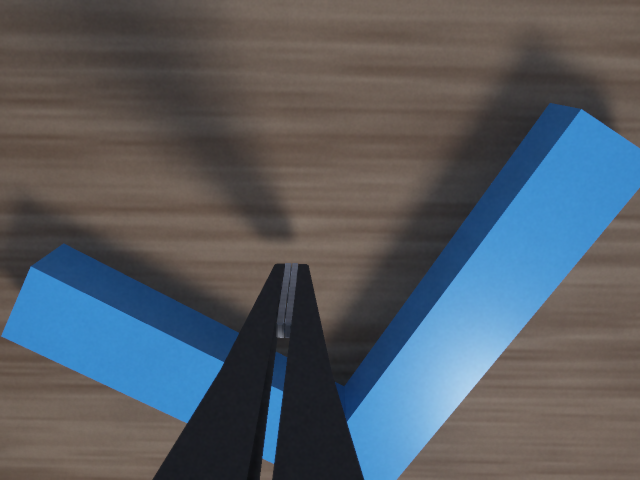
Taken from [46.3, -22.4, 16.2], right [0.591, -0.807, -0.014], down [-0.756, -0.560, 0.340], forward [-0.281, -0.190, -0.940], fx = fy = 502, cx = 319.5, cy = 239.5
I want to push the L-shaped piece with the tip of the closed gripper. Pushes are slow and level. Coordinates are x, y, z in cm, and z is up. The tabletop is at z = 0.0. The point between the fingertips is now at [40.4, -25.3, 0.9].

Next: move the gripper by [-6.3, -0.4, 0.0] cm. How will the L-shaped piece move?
It slides, and turns counterclockwise by about 15° (seen from above).

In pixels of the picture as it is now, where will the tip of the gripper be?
[201, 401]

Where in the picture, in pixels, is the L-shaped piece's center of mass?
[335, 341]

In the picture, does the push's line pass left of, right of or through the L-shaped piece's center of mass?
Left of it

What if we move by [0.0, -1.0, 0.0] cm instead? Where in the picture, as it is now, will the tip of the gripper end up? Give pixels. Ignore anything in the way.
[316, 285]

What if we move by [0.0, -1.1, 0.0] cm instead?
[319, 287]

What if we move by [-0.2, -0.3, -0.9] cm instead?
[295, 269]
